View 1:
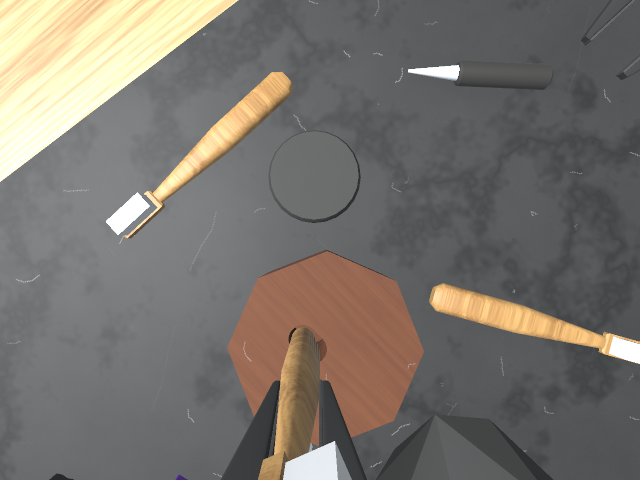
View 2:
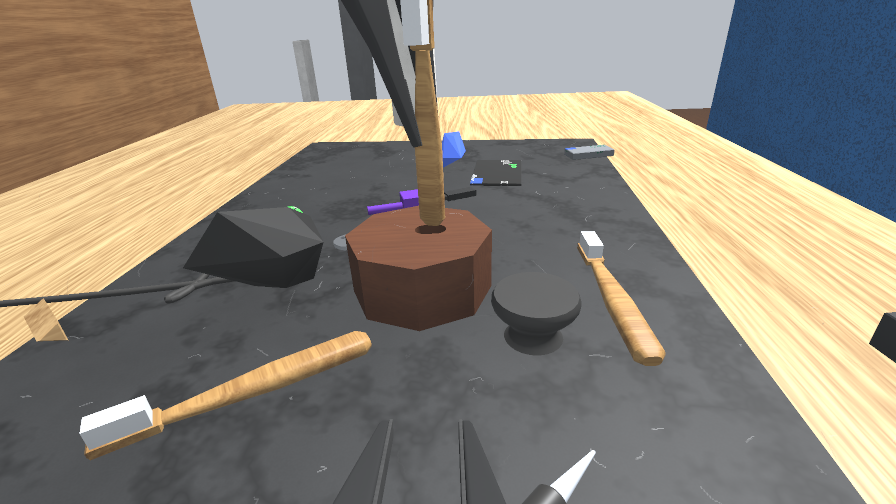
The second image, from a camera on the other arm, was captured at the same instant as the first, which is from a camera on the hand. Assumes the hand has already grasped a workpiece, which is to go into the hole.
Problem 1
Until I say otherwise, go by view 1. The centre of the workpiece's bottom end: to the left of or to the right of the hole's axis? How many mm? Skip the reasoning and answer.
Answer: left, 0.5 mm

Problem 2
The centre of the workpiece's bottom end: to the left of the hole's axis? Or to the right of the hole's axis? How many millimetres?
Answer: left, 0.5 mm

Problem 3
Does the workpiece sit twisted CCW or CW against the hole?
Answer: It sits twisted 20° CW.

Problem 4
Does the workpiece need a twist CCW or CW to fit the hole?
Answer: It needs a 20° twist CCW.

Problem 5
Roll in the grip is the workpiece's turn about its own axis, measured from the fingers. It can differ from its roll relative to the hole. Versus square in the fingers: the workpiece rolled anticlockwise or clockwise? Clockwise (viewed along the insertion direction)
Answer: anticlockwise

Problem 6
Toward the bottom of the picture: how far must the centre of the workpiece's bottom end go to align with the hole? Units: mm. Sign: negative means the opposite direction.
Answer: 1.8

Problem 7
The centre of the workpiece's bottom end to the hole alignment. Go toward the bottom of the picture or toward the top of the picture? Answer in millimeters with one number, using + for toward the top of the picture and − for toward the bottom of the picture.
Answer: -1.8

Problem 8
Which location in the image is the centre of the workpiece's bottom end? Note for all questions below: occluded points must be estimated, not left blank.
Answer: (306, 342)

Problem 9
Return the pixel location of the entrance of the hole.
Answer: (307, 344)

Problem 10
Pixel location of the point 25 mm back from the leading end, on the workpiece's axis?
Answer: (303, 361)

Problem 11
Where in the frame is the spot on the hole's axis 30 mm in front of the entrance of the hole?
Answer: (304, 367)

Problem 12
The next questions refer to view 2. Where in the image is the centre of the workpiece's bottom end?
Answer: (432, 223)

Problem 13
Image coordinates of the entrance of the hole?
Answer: (430, 229)

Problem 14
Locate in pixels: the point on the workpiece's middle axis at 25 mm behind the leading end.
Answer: (430, 182)

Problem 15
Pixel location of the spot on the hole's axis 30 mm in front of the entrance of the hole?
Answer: (427, 179)

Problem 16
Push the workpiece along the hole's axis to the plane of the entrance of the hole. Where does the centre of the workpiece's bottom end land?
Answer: (433, 229)

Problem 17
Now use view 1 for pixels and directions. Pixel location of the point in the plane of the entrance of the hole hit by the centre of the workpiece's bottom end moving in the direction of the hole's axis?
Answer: (306, 340)
